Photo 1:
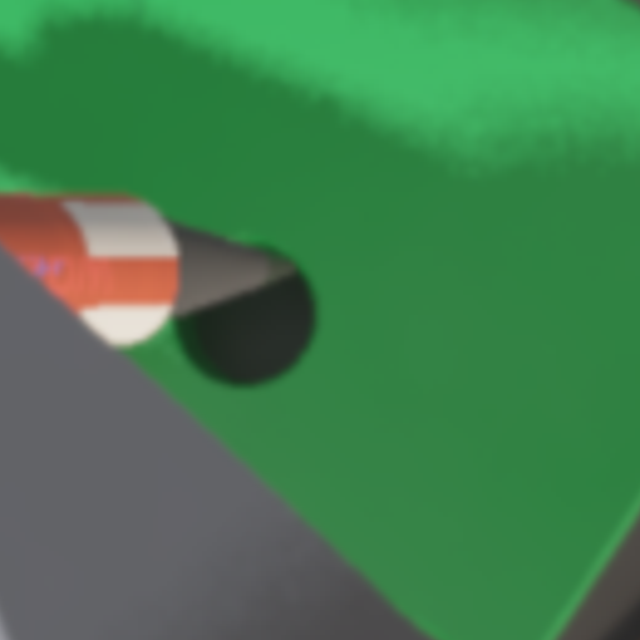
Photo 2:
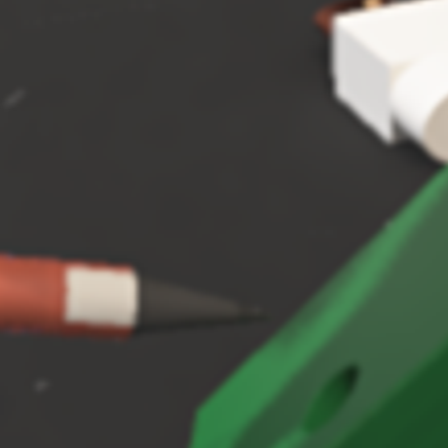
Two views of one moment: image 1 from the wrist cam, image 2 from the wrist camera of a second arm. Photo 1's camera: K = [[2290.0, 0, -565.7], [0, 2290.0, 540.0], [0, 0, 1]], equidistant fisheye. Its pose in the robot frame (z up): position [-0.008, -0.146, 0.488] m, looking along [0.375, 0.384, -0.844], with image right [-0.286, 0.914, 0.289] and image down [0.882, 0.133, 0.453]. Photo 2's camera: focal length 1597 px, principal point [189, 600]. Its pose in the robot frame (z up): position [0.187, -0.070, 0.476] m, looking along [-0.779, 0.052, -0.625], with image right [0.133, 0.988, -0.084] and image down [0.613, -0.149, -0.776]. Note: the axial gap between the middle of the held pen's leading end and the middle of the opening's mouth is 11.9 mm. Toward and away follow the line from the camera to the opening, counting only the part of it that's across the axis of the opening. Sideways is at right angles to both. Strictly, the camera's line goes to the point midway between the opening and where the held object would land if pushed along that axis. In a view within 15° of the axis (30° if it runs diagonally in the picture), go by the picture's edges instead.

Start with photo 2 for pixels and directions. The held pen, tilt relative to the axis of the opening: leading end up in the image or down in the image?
Up
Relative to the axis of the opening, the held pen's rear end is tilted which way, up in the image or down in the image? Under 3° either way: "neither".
Down
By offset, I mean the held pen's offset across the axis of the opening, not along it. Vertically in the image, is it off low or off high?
High
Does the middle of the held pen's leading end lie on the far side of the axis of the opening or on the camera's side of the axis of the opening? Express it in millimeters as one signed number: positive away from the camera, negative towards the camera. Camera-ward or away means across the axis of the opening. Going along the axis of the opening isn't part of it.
3.1
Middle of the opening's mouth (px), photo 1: [242, 311]
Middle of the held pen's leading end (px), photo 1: [291, 266]
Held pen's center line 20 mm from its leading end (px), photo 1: [102, 268]
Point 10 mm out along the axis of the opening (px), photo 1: [236, 307]
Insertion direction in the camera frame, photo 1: [0.39, -0.07, 0.92]
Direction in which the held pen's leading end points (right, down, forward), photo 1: [0.82, -0.10, 0.57]
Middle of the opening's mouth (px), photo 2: [329, 398]
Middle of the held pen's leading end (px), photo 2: [269, 315]
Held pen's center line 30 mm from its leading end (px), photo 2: [31, 296]
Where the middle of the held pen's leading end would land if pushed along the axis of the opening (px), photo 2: [340, 372]
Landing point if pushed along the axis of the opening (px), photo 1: [295, 273]
